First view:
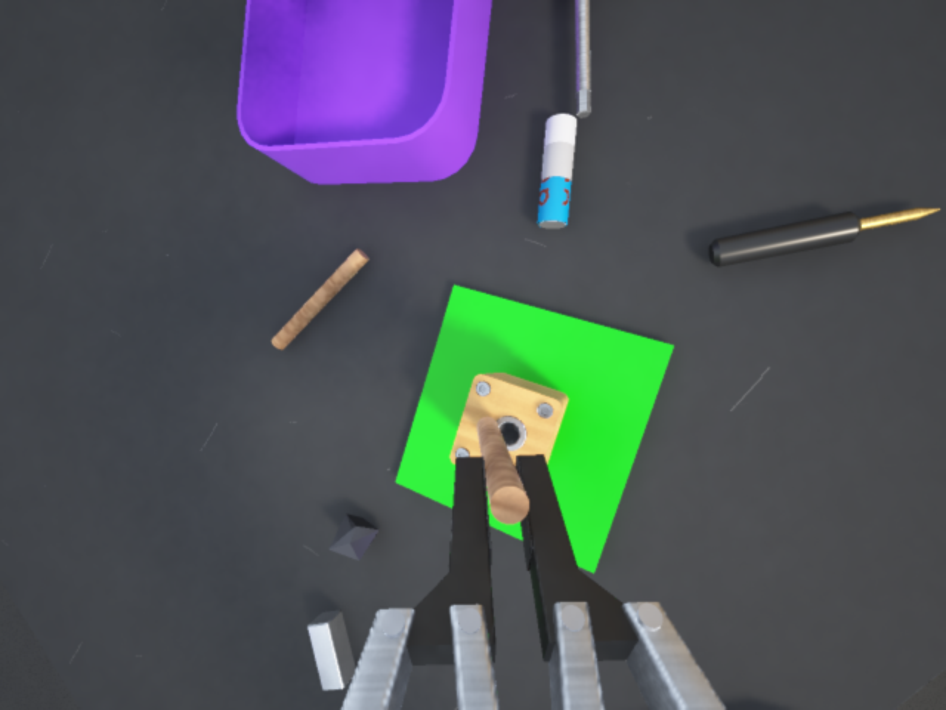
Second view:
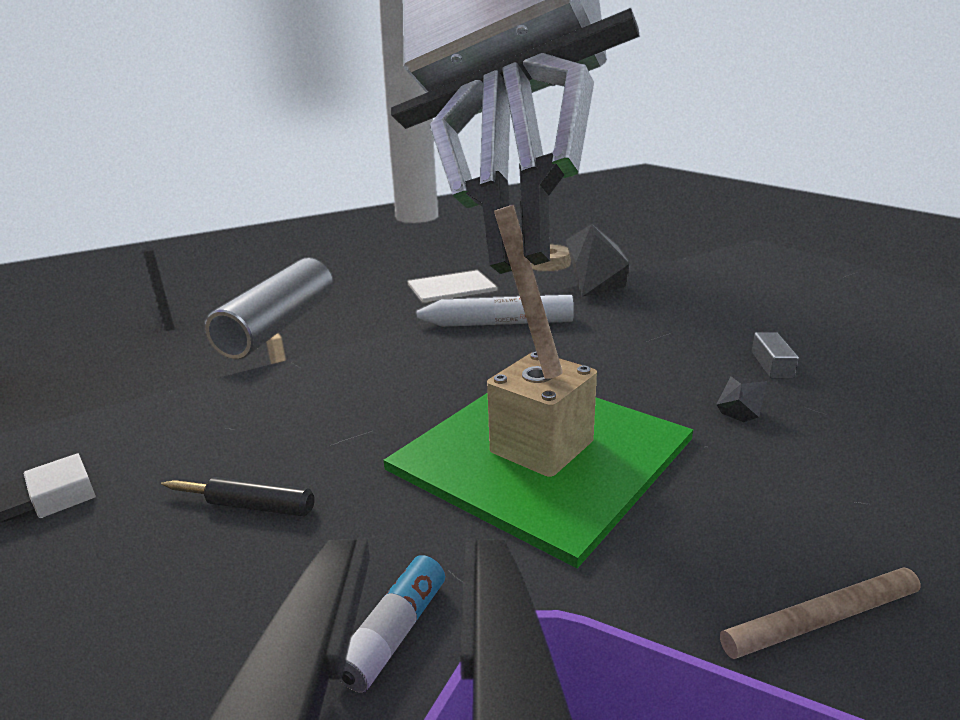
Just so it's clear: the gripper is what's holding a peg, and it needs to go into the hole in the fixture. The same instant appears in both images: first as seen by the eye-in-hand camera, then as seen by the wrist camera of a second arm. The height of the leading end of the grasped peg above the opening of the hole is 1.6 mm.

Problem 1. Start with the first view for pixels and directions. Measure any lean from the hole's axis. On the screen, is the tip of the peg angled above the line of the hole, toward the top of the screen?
Yes

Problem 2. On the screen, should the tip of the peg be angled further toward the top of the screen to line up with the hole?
No

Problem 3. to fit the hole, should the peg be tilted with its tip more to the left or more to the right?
right

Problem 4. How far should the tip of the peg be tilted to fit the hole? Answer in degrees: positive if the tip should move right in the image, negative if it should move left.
+18°

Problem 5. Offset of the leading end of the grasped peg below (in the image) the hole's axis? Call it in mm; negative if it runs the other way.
-2

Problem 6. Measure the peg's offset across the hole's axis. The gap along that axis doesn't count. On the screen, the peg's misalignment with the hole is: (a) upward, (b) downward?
(a) upward
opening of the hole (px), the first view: [508, 433]
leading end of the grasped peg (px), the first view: [487, 427]
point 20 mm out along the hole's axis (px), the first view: [497, 442]
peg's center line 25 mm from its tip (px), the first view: [491, 443]
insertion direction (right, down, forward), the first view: [0.33, 0.01, 0.94]
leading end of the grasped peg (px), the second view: [553, 374]
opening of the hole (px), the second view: [537, 372]
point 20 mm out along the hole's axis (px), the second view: [537, 334]
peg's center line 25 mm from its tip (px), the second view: [538, 324]
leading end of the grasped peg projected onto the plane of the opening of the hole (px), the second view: [553, 377]
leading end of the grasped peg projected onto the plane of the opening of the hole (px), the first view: [488, 426]
